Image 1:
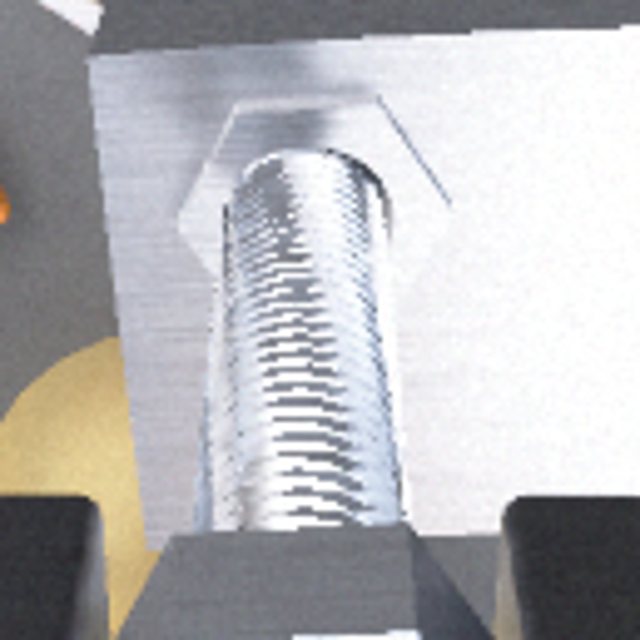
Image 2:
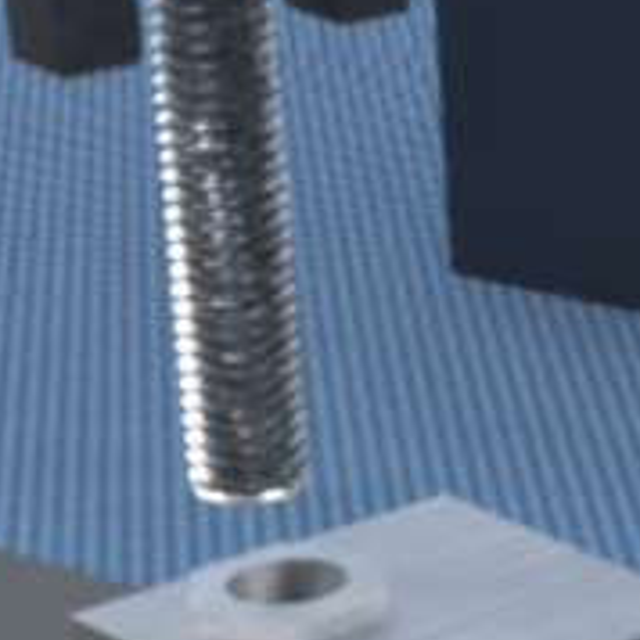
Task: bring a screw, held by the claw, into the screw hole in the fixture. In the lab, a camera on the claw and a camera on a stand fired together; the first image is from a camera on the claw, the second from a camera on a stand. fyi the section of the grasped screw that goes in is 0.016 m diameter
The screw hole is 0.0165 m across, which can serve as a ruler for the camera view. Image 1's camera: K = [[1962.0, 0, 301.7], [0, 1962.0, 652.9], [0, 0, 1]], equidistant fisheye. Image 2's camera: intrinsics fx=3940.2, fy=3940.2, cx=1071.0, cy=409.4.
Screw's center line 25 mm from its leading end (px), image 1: [302, 335]
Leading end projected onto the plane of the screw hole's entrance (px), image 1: [302, 171]
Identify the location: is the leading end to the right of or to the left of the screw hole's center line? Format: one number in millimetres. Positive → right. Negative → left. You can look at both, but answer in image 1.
-1.3
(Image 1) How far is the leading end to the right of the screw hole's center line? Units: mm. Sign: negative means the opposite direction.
-1.3
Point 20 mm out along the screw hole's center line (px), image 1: [316, 304]
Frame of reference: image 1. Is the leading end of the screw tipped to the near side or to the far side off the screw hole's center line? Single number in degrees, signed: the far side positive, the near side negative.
0
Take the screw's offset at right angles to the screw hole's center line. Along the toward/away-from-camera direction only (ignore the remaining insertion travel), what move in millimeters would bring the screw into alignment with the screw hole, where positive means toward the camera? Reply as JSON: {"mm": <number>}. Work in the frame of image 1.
{"mm": -5.5}
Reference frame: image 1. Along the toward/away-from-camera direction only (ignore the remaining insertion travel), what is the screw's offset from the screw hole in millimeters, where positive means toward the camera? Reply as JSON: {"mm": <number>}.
{"mm": 5.5}
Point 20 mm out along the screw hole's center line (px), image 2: [276, 441]
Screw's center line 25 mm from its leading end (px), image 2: [235, 307]
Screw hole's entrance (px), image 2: [287, 581]
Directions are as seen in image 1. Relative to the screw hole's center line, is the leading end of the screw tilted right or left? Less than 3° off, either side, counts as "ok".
ok
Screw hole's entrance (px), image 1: [315, 220]
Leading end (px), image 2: [250, 485]
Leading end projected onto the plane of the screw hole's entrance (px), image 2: [257, 572]
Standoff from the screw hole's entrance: 12.5 mm
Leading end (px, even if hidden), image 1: [302, 219]
